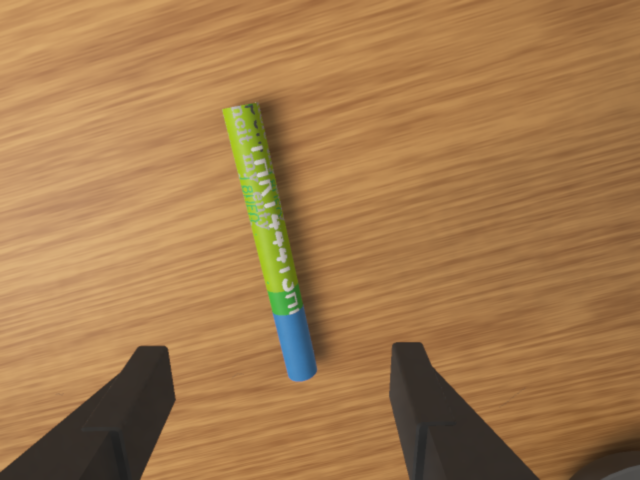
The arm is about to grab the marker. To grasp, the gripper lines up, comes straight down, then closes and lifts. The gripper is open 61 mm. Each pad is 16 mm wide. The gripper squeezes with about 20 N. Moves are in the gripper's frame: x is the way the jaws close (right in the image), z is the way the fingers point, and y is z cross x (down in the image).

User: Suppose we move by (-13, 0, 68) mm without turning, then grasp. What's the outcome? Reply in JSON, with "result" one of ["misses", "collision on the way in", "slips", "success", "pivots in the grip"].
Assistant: {"result": "misses"}

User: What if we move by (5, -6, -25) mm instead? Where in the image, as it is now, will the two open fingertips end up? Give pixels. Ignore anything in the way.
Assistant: (156, 424) and (433, 419)

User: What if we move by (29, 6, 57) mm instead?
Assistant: (288, 296) and (436, 295)
